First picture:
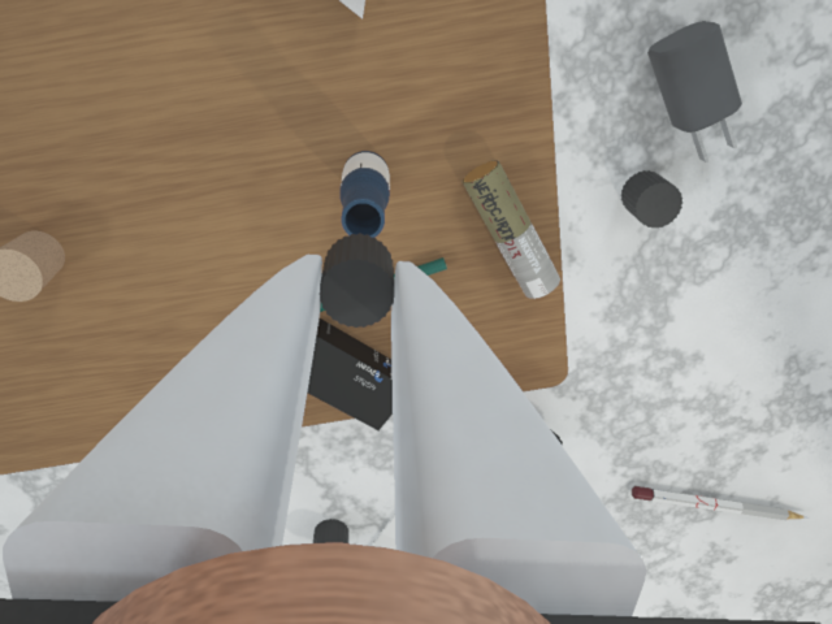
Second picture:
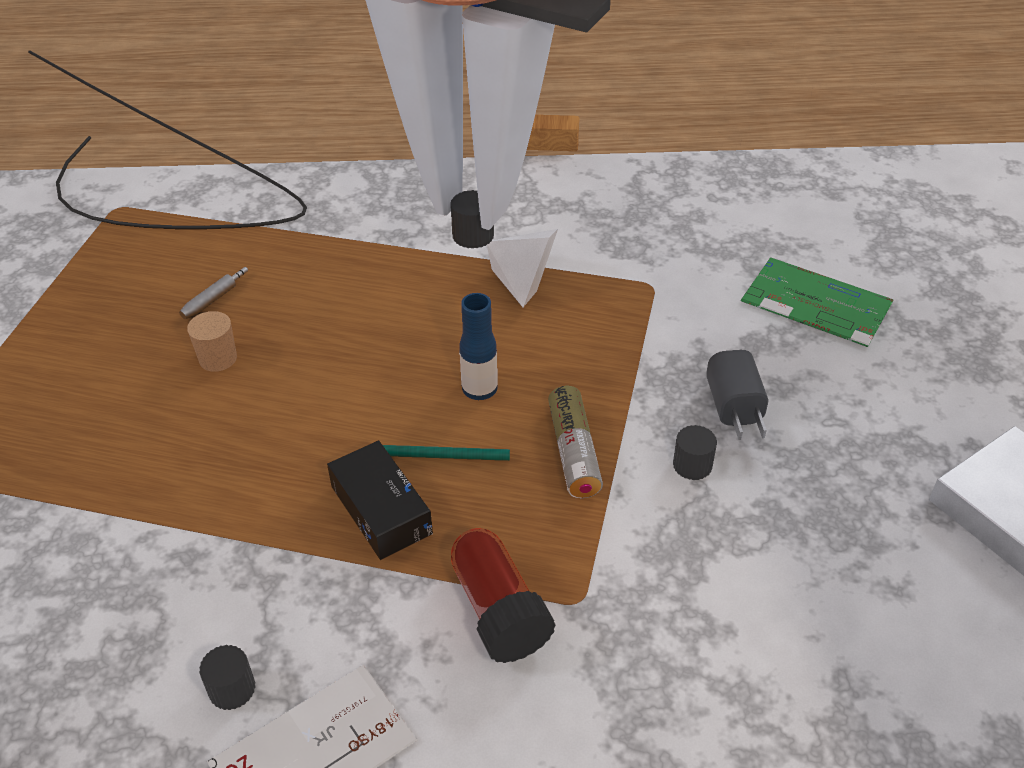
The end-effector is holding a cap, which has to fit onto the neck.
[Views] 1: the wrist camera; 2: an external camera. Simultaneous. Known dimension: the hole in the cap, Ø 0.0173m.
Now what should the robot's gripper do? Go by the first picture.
It's lined up and straight, so guide it straight on.
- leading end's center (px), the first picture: (358,266)
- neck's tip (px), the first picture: (363,220)
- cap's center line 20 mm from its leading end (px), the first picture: (357,294)
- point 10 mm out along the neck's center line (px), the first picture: (362,229)
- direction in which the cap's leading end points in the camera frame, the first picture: [-0.05, -0.45, 0.89]
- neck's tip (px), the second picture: (476,302)
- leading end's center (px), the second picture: (473,235)
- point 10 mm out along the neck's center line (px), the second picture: (475,287)
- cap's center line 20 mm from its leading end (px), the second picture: (471,202)
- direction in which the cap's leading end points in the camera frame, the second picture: [0.01, 0.70, 0.71]
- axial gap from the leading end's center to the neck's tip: 43.8 mm
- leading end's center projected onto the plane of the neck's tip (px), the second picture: (476,301)
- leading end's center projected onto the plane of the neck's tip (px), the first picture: (362,219)
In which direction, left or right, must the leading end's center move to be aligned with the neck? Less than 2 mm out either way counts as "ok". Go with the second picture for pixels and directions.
ok
